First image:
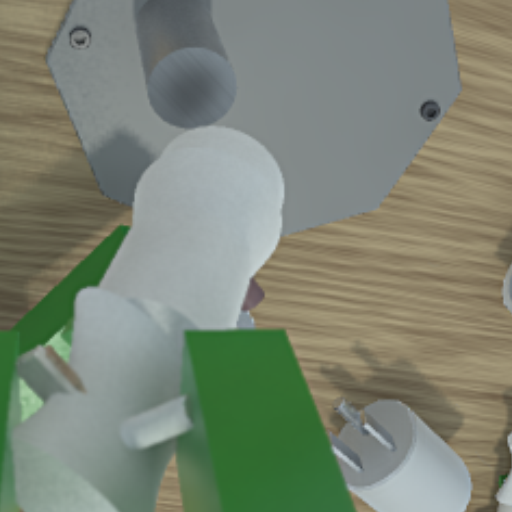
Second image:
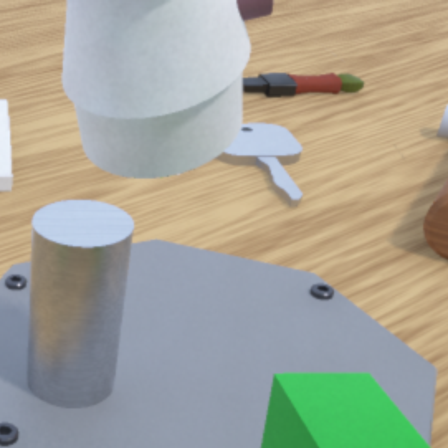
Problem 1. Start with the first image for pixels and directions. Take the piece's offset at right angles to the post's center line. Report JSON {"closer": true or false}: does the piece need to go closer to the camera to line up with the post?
{"closer": true}
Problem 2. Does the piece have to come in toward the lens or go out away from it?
in
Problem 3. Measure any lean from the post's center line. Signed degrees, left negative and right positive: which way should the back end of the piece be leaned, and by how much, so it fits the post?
+18.4°
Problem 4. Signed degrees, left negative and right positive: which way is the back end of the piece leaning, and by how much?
-18.4°
